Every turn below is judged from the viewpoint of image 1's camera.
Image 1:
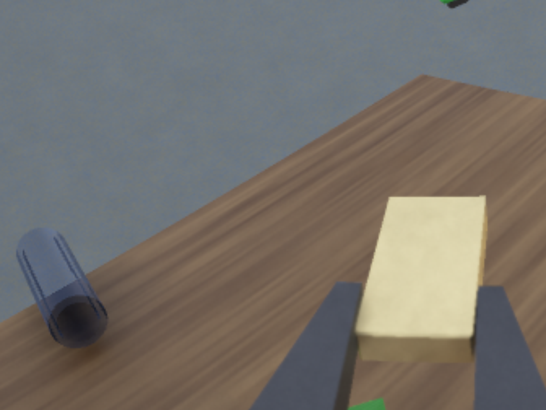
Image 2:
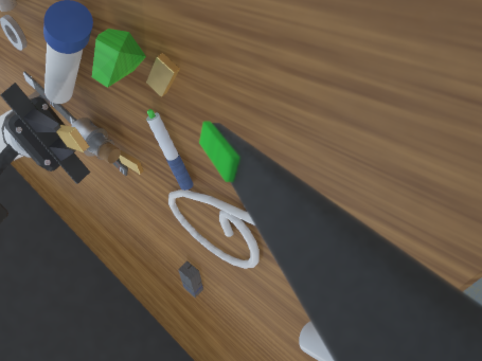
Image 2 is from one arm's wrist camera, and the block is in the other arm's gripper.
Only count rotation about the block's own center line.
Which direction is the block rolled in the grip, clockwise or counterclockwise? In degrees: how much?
counterclockwise, 3°
